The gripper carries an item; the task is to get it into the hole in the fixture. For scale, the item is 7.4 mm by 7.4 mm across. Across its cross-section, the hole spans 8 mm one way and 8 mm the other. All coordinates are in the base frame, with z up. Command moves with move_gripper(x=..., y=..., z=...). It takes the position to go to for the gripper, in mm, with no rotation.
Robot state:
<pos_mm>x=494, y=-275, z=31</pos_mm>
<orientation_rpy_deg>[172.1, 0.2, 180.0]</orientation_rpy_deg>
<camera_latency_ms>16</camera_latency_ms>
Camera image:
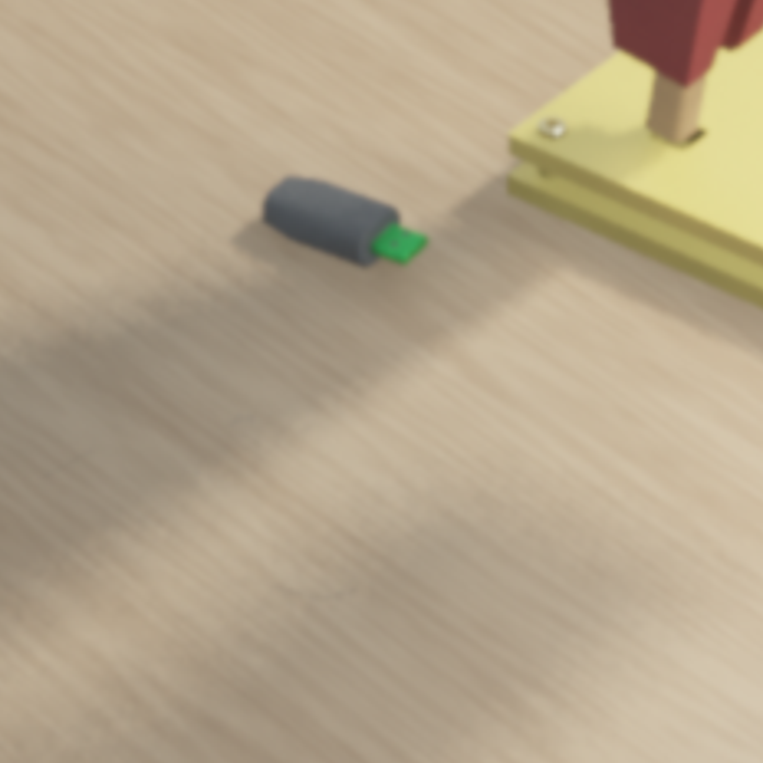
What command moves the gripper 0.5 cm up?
move_gripper(x=494, y=-275, z=36)
